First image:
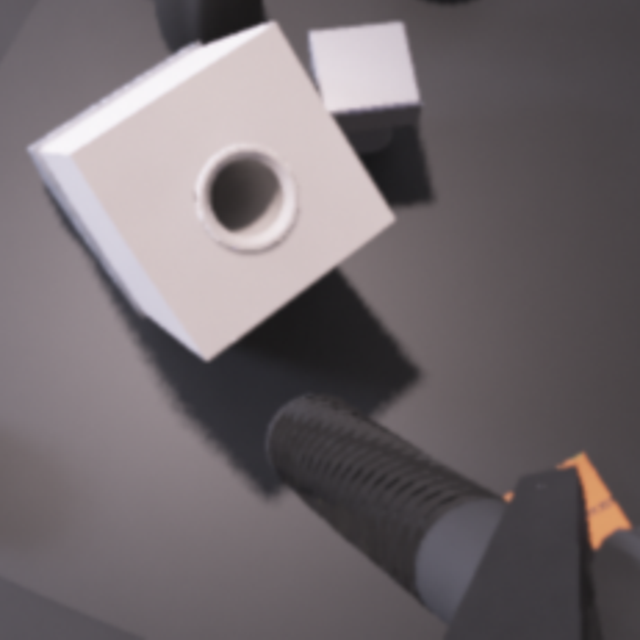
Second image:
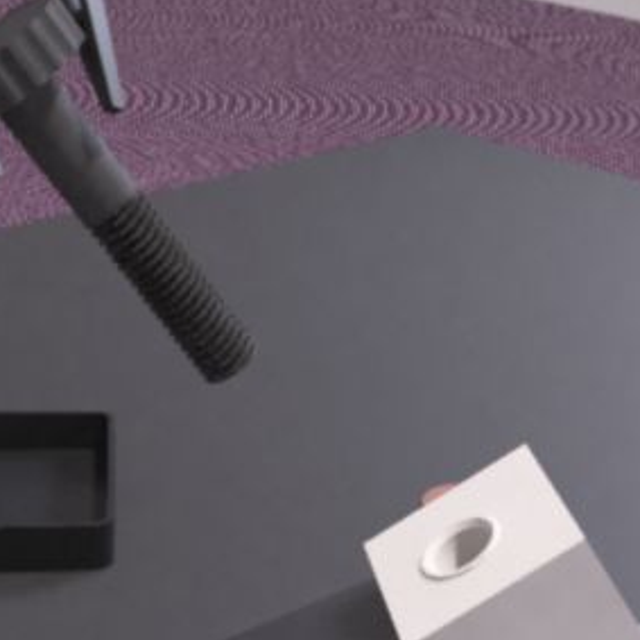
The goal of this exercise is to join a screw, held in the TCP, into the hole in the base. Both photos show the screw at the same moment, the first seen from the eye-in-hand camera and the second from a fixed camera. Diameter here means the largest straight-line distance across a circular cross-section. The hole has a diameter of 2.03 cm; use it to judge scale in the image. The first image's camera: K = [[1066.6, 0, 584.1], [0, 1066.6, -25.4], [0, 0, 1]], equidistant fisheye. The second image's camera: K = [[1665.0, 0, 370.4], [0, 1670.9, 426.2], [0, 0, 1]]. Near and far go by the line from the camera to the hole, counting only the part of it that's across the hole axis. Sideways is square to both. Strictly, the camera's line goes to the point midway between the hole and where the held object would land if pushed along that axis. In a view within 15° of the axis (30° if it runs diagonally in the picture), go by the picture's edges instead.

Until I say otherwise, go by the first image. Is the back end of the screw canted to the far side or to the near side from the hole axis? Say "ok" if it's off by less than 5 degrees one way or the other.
ok
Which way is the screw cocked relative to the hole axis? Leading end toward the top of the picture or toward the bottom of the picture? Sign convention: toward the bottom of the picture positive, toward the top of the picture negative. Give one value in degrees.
-2
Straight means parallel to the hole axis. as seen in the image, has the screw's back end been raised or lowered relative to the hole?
it's been lowered.
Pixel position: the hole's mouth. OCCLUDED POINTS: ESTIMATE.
(249, 198)
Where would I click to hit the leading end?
(313, 441)
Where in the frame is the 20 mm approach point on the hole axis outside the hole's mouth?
(272, 201)
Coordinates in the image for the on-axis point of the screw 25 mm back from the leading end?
(366, 482)
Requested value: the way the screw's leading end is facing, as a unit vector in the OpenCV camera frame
[-0.57, 0.11, 0.81]
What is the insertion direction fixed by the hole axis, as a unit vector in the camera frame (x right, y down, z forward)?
[-0.56, 0.15, 0.82]
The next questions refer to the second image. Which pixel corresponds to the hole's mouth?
(458, 545)
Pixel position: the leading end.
(232, 363)
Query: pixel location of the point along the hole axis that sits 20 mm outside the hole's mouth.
(427, 498)
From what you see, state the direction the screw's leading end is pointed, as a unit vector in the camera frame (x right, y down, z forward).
[0.53, 0.72, 0.44]
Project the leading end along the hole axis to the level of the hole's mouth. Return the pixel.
(359, 543)
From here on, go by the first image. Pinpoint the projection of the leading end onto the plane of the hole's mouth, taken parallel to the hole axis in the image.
(210, 365)
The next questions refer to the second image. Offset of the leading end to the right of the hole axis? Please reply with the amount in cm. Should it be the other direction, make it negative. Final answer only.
-2.60
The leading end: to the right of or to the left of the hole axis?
Left
